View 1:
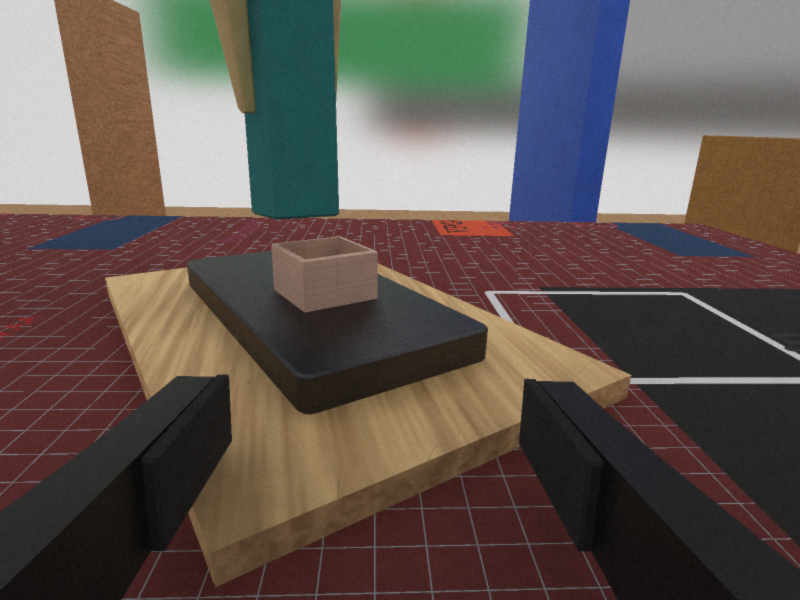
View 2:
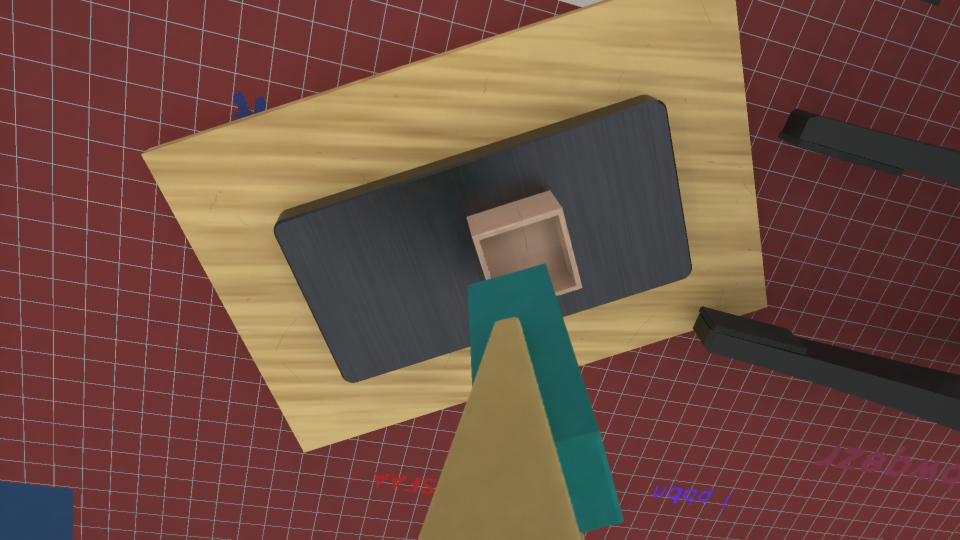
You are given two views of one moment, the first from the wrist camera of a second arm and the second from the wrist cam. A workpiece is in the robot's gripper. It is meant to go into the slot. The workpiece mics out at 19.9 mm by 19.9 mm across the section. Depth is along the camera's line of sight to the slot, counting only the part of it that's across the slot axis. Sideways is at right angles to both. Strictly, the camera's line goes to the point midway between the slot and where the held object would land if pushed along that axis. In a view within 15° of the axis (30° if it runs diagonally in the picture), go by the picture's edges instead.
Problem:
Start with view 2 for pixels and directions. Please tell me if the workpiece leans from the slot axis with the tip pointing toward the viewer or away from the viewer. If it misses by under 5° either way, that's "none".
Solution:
none

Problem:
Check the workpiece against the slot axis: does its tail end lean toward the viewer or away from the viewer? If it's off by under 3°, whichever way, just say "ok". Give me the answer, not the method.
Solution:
ok

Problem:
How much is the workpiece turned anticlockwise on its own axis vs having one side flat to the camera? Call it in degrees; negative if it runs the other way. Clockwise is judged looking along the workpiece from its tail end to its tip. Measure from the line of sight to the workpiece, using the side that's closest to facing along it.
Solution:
+6

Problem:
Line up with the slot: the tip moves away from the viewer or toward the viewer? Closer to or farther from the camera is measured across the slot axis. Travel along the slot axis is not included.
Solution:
toward

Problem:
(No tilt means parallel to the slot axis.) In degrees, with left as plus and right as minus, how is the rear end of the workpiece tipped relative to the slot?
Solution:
+4°
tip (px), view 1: x=294, y=215
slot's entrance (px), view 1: x=323, y=247
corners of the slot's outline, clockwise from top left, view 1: x=277, y=243, x=338, y=237, x=371, y=250, x=305, y=259
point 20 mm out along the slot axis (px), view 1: x=321, y=180
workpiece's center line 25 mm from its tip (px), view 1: x=290, y=128
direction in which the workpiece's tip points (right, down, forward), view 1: [0.00, 0.97, 0.26]
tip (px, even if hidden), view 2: x=516, y=306
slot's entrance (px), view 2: x=529, y=263
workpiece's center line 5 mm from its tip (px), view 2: x=518, y=316
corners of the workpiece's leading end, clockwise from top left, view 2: x=471, y=285, x=542, y=265, x=559, y=327, x=491, y=345
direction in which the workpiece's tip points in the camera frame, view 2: [-0.04, -0.42, 0.91]
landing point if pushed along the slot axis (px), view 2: x=510, y=290
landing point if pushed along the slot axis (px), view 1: x=296, y=244
